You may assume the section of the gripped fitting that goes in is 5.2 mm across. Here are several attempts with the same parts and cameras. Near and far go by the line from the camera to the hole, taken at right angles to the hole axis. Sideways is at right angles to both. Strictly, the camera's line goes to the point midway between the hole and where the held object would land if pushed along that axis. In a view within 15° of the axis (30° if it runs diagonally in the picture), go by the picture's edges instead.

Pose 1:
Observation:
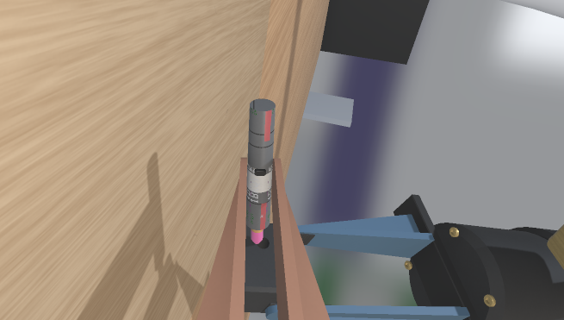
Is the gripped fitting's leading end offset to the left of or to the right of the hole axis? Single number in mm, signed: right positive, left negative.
-3

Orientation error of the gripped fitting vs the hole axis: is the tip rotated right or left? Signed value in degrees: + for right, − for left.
6
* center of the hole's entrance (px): x=263, y=242
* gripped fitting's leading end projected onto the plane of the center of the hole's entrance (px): x=256, y=242
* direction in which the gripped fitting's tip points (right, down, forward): [-0.01, 0.85, 0.53]

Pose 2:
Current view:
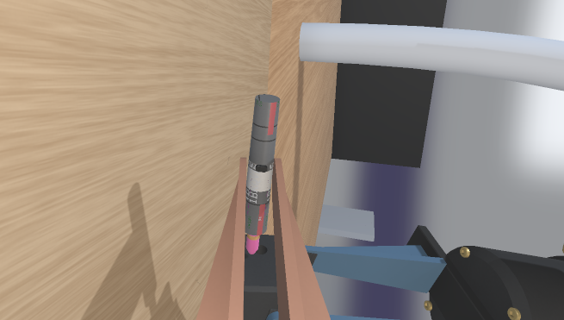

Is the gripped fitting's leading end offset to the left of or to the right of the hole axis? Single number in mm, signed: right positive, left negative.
-4

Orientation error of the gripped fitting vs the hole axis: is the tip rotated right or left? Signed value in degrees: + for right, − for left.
-3
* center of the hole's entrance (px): x=260, y=249
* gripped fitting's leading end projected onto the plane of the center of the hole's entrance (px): x=251, y=256
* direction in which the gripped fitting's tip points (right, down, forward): [-0.07, 0.92, 0.38]

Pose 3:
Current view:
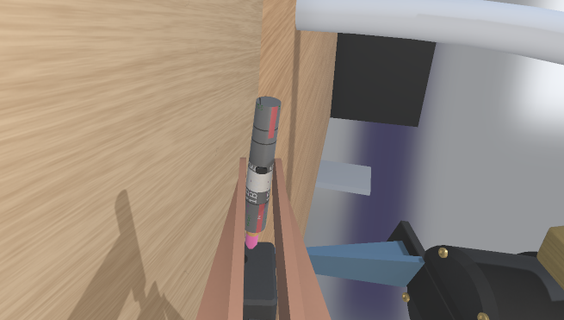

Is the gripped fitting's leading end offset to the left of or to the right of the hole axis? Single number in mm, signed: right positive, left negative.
4

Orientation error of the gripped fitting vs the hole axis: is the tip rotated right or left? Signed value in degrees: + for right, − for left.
-4
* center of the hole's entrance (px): x=241, y=258
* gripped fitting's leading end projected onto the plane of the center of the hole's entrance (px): x=250, y=260
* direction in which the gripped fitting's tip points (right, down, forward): [-0.08, 0.89, 0.46]

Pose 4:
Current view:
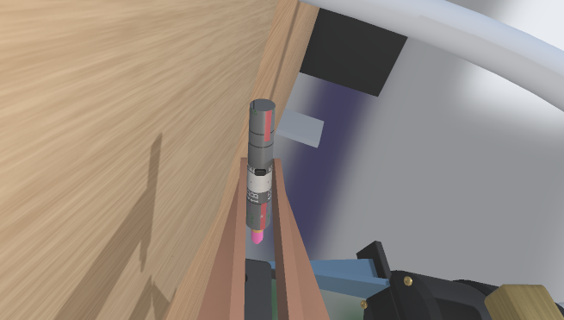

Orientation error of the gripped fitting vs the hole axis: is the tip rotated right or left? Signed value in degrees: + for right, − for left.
15
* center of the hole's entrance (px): x=242, y=277
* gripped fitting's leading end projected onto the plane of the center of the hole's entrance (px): x=242, y=271
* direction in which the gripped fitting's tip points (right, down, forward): [-0.01, 0.85, 0.53]

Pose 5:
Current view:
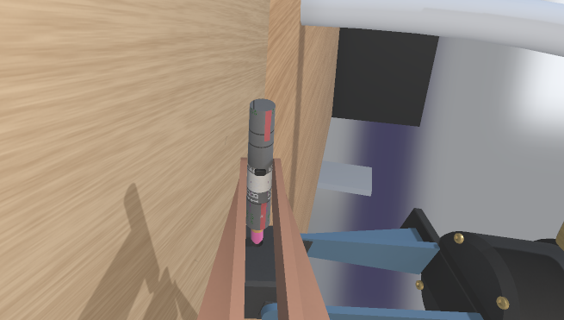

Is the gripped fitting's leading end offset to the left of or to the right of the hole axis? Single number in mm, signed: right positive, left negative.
0

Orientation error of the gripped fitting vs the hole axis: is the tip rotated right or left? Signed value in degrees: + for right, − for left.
0
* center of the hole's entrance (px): x=256, y=241
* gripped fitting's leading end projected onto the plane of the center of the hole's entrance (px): x=256, y=241
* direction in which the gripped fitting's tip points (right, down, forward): [-0.01, 0.85, 0.53]

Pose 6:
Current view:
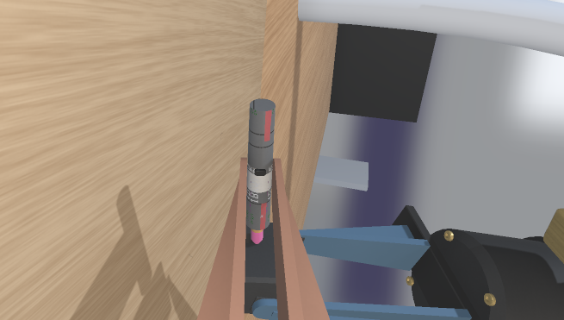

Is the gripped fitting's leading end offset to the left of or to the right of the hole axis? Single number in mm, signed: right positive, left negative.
3

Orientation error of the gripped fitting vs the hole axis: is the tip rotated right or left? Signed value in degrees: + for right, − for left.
1
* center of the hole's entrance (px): x=248, y=238
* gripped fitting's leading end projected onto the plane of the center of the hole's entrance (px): x=256, y=242
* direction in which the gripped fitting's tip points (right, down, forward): [-0.01, 0.85, 0.53]

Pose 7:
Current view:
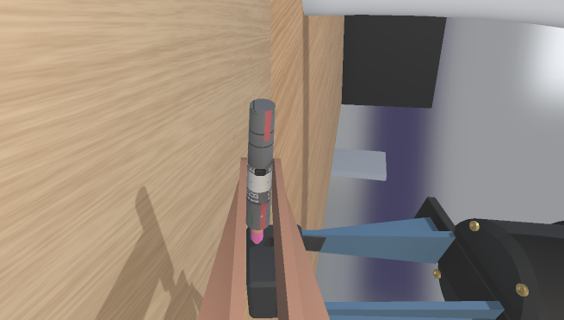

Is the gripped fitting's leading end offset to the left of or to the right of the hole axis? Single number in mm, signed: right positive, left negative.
-5

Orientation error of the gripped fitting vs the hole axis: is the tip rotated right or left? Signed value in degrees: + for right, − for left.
-4
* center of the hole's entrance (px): x=269, y=241
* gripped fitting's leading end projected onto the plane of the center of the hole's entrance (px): x=256, y=242
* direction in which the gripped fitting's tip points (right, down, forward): [-0.01, 0.85, 0.53]

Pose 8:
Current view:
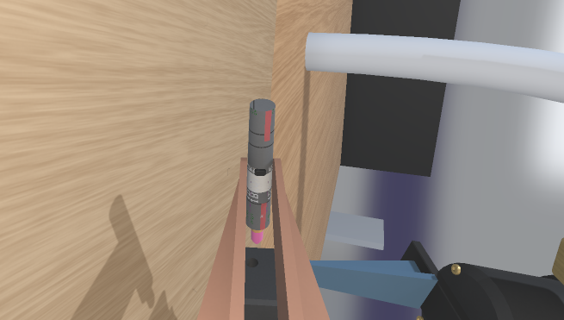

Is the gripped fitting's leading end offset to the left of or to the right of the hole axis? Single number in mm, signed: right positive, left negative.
2
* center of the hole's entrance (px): x=252, y=262
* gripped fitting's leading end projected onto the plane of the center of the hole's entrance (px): x=255, y=261
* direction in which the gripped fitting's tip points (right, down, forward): [-0.01, 0.85, 0.53]
